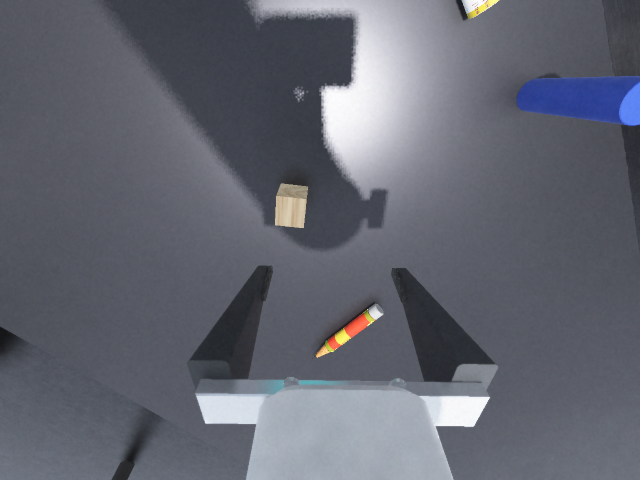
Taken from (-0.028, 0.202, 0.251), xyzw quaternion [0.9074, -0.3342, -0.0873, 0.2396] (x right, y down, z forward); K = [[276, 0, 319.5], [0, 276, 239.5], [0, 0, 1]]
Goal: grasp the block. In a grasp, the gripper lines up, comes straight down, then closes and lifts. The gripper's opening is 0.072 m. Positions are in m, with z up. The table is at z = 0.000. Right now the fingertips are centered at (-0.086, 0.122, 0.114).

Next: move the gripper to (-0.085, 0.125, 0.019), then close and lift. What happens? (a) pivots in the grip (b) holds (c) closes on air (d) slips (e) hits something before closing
e
